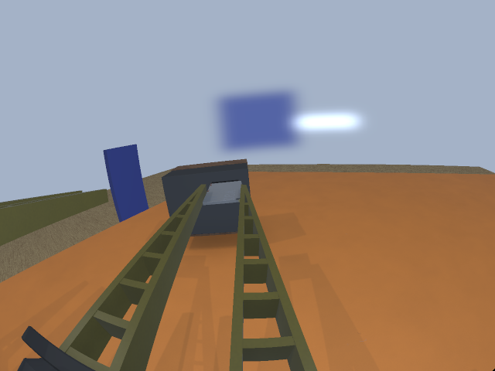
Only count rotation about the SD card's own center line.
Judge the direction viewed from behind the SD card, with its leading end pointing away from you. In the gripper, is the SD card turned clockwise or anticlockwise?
anticlockwise
